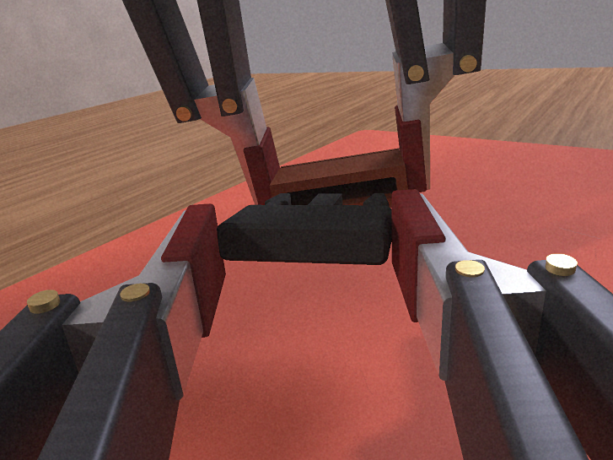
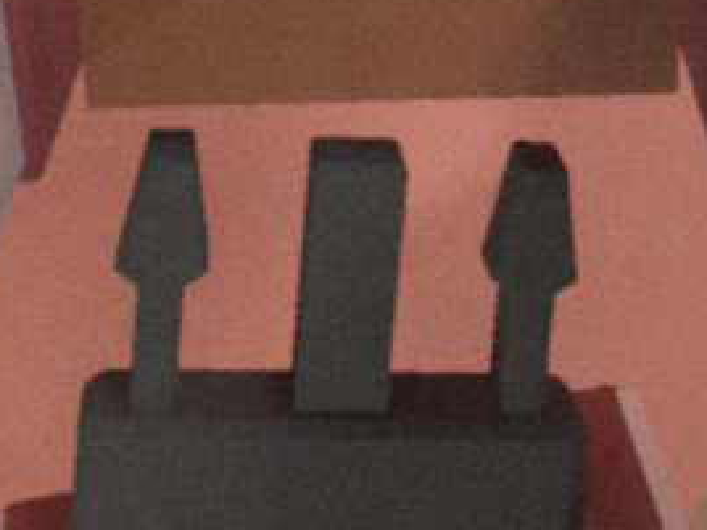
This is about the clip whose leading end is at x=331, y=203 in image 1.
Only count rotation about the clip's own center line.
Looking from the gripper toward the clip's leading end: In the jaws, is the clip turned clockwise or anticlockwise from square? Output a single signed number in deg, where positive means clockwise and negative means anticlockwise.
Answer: 1
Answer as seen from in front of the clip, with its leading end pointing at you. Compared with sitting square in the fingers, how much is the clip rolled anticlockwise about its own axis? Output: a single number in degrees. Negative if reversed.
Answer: 1
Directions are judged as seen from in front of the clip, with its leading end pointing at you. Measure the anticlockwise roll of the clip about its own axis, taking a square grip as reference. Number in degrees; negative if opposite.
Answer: 1
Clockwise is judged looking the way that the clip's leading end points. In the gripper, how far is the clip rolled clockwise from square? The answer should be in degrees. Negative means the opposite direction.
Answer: 1
